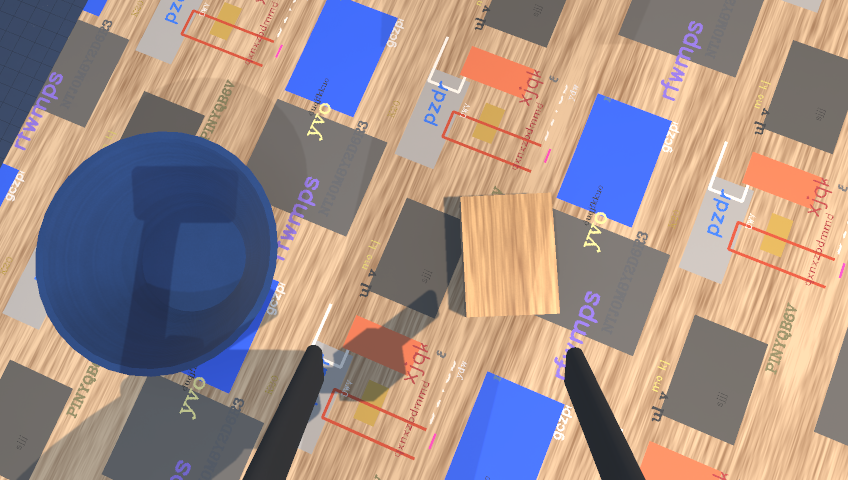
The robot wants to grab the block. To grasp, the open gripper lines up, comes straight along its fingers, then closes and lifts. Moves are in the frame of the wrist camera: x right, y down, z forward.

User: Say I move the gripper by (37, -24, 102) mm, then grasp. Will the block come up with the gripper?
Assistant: Yes.

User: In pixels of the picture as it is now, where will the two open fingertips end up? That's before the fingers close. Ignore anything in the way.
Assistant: (435, 269) and (585, 269)

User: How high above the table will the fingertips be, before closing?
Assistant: 23 mm
